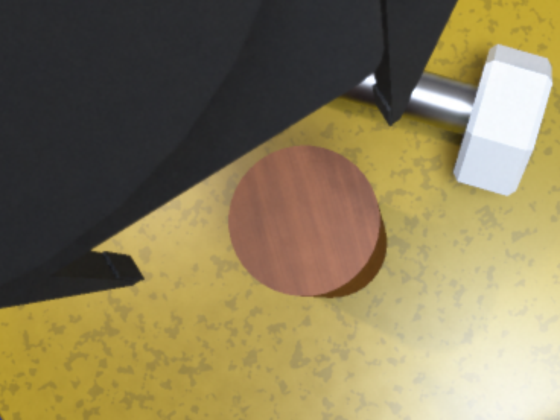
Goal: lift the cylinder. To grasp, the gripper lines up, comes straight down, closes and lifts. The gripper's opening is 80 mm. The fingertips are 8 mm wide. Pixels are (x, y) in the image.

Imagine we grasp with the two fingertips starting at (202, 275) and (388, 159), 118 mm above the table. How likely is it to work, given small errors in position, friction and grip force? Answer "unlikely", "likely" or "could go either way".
could go either way
